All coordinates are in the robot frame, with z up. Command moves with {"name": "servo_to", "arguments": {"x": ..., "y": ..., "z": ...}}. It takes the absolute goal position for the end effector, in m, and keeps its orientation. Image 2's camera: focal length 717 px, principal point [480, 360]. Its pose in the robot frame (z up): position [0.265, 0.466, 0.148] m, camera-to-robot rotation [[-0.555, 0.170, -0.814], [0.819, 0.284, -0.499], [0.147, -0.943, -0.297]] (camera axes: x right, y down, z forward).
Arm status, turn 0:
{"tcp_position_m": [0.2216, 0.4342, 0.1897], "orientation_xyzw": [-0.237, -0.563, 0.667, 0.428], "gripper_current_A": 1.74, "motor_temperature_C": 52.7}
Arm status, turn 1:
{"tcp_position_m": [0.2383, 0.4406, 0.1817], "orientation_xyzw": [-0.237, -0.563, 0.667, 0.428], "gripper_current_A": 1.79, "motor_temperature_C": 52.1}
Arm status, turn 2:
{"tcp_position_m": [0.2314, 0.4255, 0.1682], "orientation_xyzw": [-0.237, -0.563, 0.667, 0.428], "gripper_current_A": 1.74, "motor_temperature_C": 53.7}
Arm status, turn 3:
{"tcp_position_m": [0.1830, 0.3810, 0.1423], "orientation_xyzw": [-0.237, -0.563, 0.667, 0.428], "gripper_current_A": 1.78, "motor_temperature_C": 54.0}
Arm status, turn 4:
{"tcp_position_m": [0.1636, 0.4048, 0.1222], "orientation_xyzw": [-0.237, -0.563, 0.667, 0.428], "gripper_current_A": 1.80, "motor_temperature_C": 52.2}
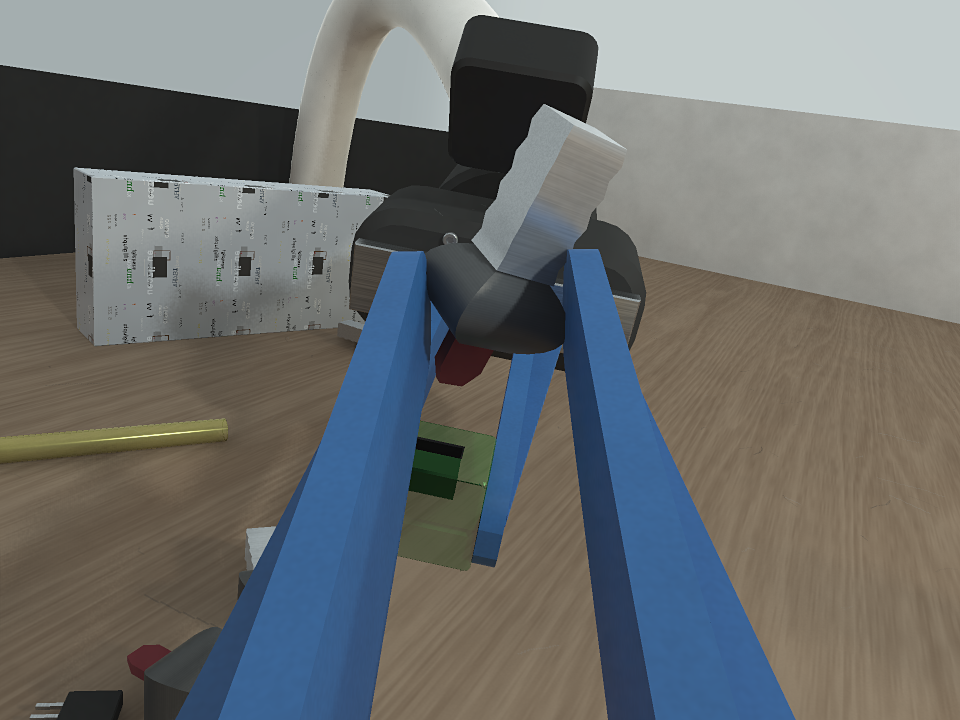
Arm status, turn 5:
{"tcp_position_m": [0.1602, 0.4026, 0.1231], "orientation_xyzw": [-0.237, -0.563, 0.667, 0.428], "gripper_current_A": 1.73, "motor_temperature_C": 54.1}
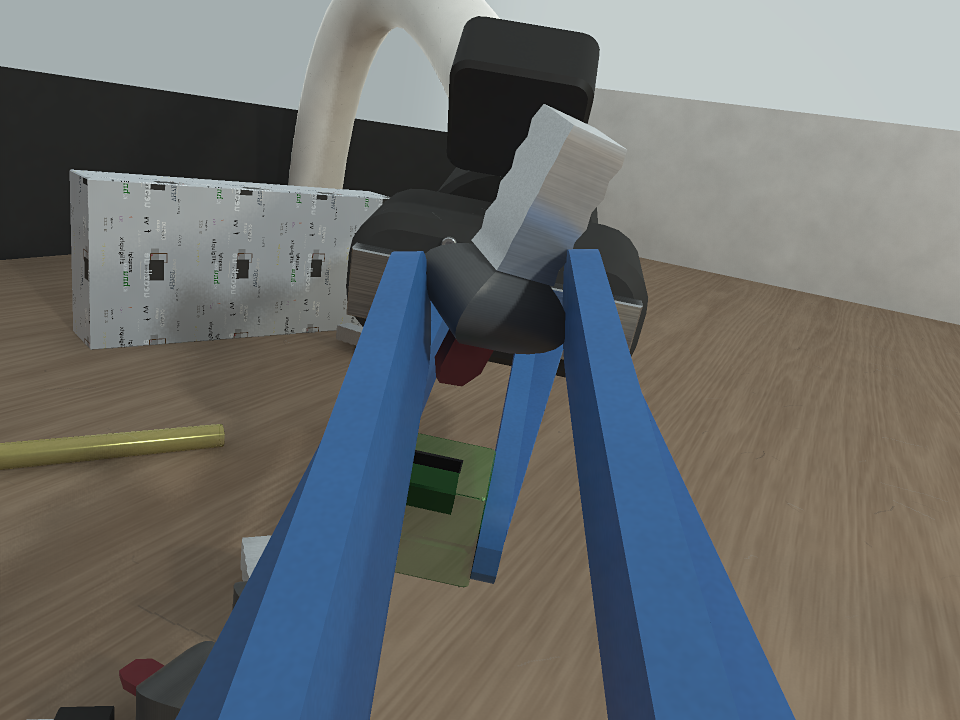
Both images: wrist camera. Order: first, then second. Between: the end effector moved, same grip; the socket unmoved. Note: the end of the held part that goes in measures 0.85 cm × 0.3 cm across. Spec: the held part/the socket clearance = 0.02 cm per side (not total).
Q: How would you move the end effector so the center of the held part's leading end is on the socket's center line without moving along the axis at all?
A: {"name": "servo_to", "arguments": {"x": 0.1632, "y": 0.4046, "z": 0.1223}}

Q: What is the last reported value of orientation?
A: [-0.237, -0.563, 0.667, 0.428]

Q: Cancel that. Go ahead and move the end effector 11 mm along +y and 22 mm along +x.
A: {"name": "servo_to", "arguments": {"x": 0.1822, "y": 0.4136, "z": 0.1231}}
